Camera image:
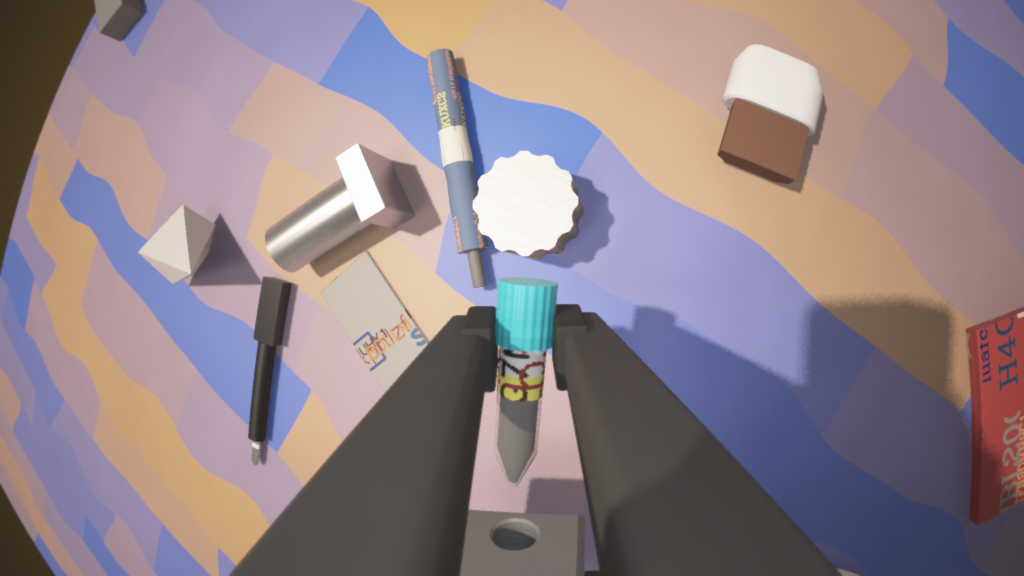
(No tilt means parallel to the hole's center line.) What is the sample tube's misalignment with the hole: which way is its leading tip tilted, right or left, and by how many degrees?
Left, 6 degrees
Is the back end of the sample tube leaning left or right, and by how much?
Right, 6°
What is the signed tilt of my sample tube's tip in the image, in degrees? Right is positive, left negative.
-6°
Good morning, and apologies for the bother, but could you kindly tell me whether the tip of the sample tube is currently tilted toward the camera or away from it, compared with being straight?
Toward
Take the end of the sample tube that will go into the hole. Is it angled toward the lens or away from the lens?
Toward the lens
